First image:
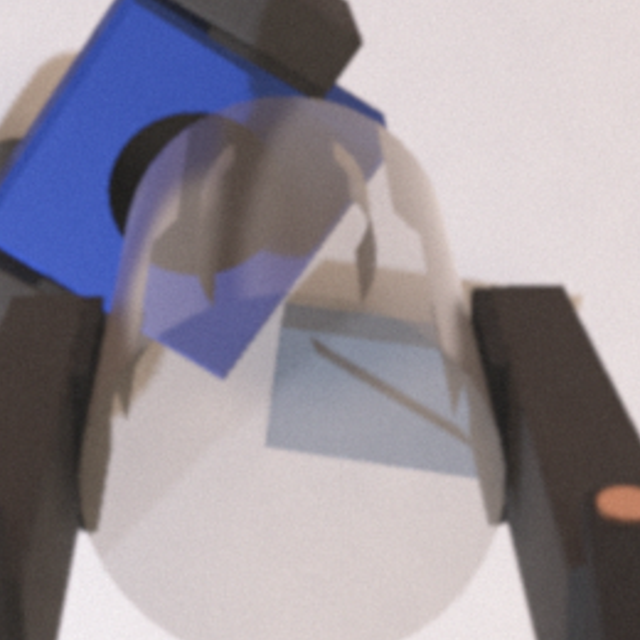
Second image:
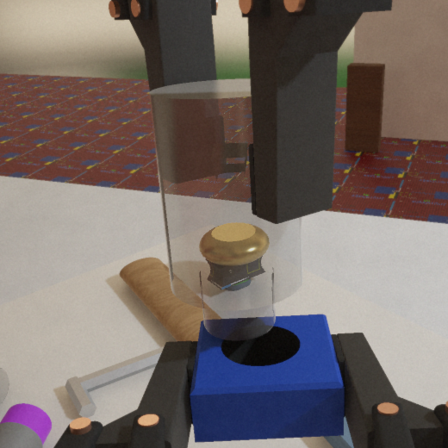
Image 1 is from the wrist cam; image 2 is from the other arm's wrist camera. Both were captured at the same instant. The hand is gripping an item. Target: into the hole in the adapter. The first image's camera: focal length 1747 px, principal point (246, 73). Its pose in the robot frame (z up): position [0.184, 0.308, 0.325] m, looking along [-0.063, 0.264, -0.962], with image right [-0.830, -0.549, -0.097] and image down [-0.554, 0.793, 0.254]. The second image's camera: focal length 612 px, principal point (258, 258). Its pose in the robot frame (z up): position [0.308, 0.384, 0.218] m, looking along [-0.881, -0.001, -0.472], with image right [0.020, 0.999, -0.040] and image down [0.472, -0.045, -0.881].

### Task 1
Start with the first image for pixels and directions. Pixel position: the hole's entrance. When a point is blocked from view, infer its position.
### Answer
(195, 194)
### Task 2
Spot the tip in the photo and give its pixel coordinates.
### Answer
(284, 203)
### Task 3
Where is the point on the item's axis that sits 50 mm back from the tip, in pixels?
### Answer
(289, 391)
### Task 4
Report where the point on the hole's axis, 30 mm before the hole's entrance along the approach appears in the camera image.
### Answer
(184, 294)
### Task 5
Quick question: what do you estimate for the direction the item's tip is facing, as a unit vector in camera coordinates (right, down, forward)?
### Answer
[0.01, -0.30, 0.95]
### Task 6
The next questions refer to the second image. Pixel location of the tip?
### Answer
(239, 323)
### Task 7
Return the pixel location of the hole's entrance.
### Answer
(260, 344)
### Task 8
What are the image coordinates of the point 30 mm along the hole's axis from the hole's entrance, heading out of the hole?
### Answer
(255, 246)
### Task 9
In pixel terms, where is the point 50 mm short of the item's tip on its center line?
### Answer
(228, 157)
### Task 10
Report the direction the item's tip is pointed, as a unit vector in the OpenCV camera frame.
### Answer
[0.05, 0.92, 0.38]
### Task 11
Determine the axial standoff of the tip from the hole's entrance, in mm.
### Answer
1.9 mm
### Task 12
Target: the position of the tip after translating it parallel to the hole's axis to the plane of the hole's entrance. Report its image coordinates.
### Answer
(240, 328)
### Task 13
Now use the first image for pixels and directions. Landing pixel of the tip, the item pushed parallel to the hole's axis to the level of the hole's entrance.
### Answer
(284, 198)
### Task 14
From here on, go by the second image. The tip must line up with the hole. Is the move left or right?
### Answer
Right
